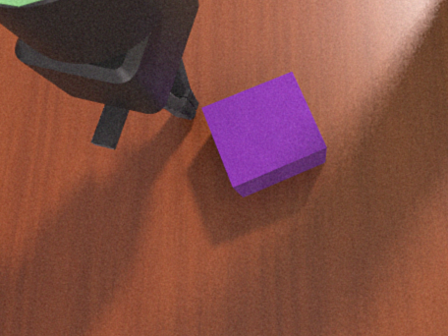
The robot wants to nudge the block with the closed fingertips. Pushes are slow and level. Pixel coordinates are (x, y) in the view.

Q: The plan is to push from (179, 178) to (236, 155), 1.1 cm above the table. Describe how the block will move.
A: It slides along with almost no turn.

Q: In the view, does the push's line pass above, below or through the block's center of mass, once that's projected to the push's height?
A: Through it

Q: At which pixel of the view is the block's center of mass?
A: (266, 136)

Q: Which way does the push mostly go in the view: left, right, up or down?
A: right
